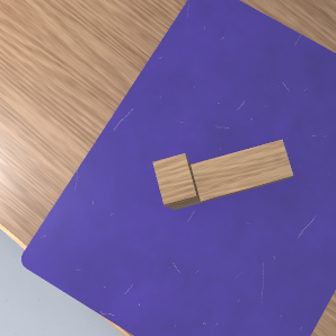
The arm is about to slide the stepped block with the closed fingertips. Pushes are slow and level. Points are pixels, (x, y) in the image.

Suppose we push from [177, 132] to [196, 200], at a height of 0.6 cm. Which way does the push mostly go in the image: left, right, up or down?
down

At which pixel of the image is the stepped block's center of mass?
[208, 178]

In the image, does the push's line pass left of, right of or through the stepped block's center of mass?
Left of it

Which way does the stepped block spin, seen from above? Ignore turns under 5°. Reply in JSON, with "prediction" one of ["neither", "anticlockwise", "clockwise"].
{"prediction": "anticlockwise"}
